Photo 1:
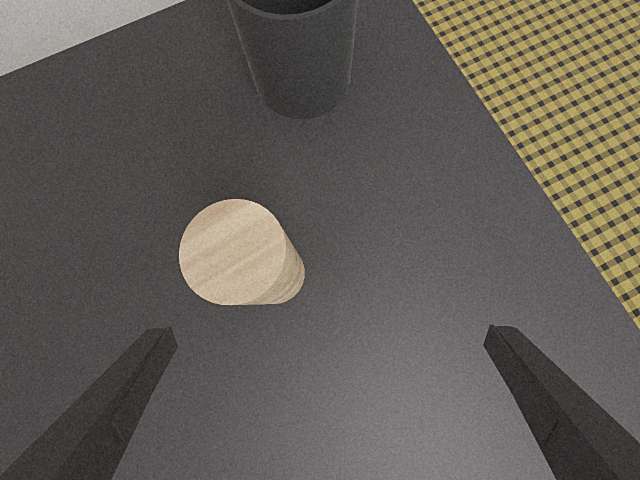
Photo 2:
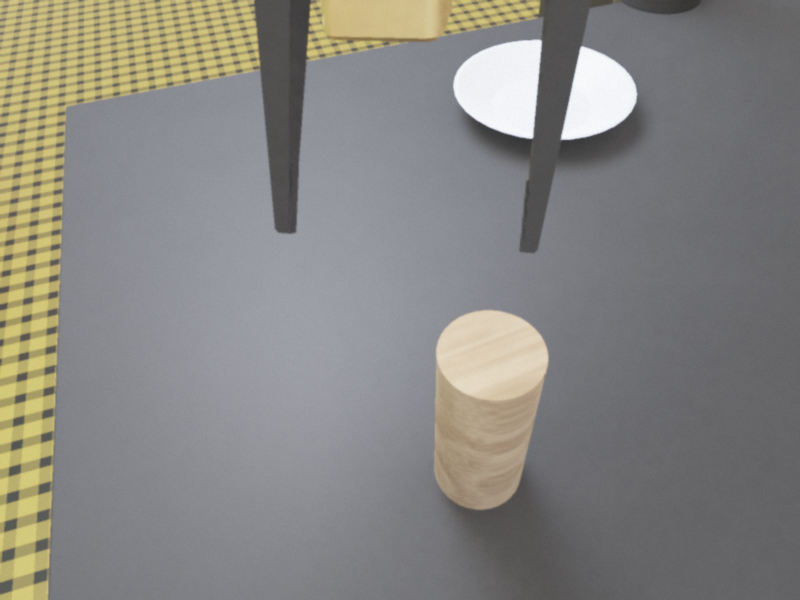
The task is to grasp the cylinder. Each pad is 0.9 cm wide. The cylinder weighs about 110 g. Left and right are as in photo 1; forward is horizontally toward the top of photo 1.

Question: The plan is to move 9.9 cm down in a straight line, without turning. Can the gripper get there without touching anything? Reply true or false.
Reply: true
